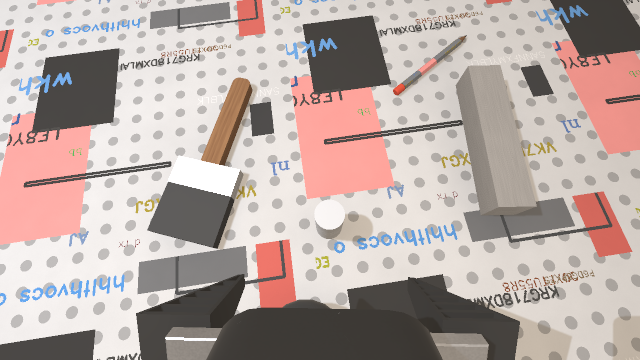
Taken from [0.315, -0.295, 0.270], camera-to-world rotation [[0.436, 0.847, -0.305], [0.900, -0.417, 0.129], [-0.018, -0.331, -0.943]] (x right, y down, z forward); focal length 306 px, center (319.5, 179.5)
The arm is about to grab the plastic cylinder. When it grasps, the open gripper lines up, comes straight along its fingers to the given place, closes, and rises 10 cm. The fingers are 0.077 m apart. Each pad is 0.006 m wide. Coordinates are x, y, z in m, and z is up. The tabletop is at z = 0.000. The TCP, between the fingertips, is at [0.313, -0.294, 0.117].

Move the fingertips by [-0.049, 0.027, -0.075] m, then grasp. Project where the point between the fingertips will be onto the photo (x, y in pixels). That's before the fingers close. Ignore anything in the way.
[328, 206]

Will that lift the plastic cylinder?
Yes.

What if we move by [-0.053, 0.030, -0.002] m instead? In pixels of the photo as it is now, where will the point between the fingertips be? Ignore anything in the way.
[331, 164]

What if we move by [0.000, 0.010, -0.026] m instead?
[341, 274]
